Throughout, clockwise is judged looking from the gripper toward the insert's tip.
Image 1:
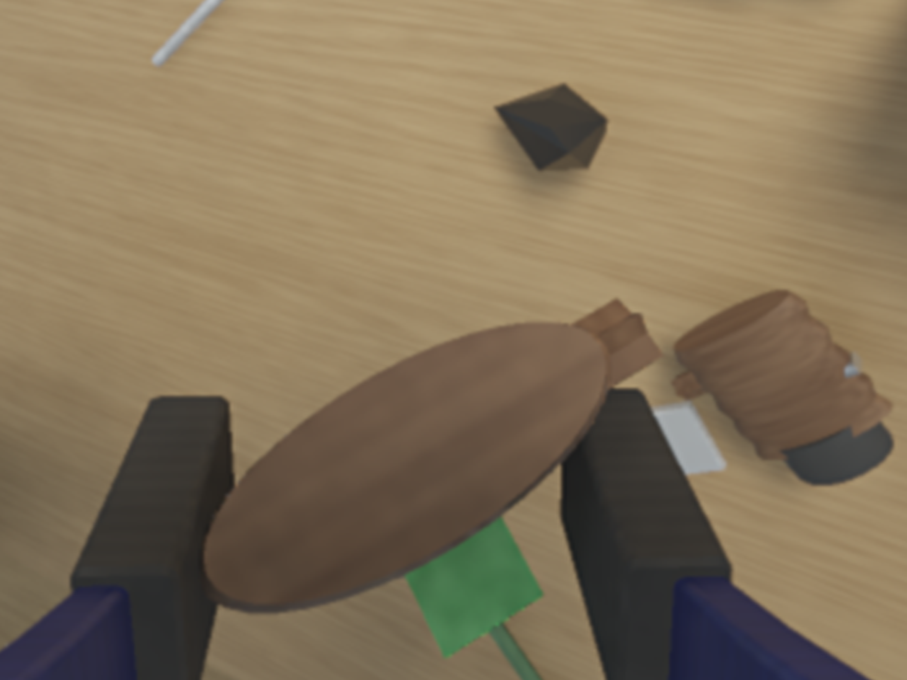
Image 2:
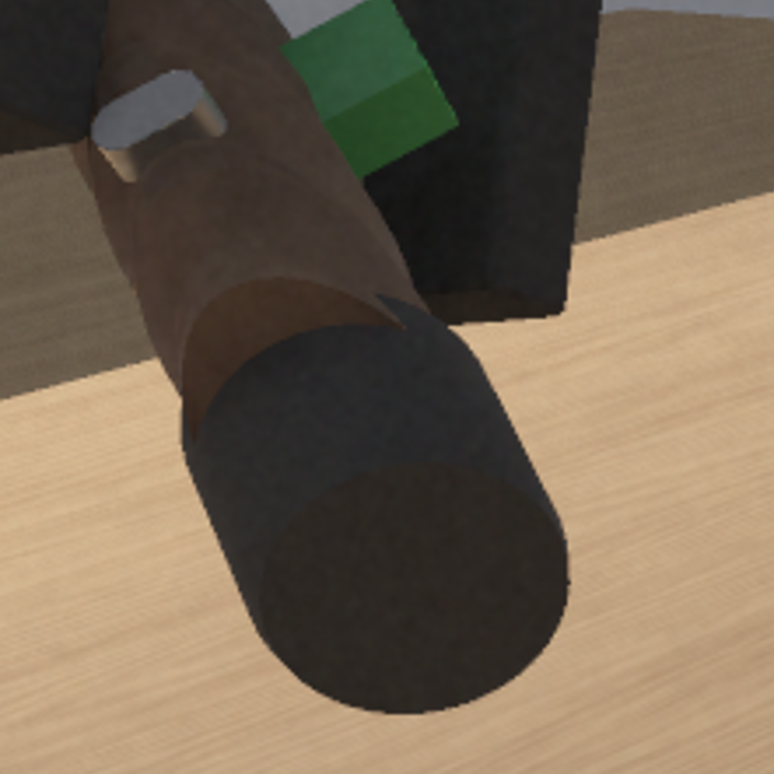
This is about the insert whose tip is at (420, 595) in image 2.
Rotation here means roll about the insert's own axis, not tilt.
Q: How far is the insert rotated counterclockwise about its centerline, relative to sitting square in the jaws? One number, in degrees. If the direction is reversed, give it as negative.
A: 27
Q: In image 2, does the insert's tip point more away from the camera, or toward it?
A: toward
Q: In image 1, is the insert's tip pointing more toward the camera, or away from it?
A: away
